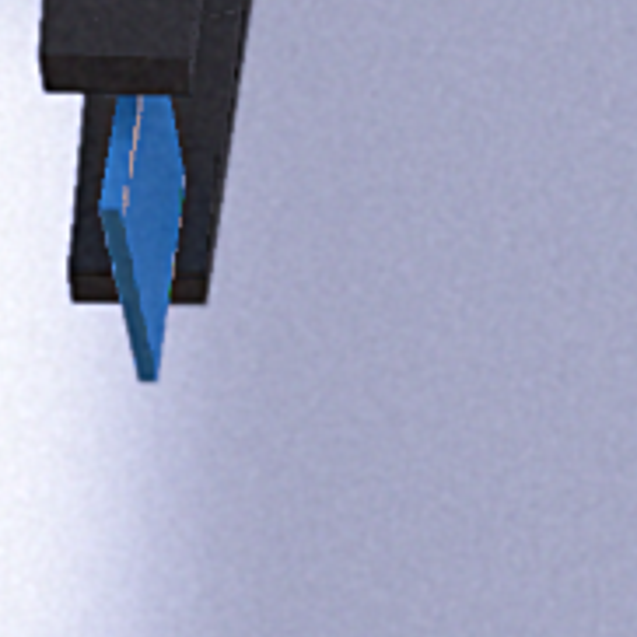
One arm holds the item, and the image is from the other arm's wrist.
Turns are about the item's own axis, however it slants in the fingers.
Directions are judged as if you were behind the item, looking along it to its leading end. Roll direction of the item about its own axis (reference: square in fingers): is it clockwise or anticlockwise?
Clockwise
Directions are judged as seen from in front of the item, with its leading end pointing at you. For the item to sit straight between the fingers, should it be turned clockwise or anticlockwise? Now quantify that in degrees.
5° clockwise
